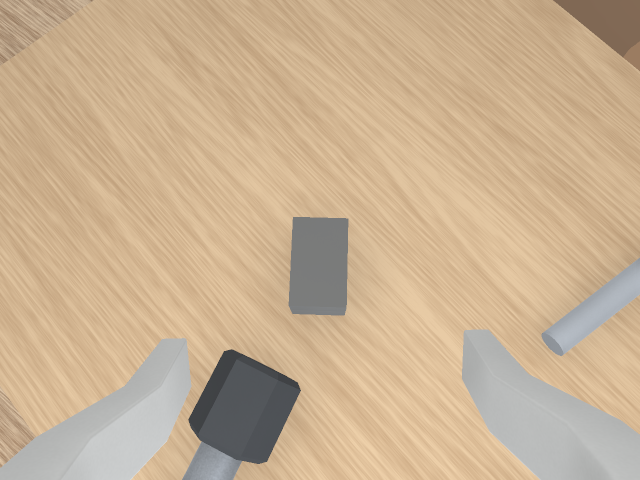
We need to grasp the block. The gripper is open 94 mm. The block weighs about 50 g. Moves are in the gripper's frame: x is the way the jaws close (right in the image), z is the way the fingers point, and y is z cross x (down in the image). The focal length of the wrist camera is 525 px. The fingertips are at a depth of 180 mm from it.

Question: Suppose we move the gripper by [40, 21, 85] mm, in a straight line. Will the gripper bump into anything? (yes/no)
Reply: no

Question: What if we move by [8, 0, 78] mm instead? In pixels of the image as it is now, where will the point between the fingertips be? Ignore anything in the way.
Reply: [340, 283]

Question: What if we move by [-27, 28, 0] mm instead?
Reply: [253, 434]
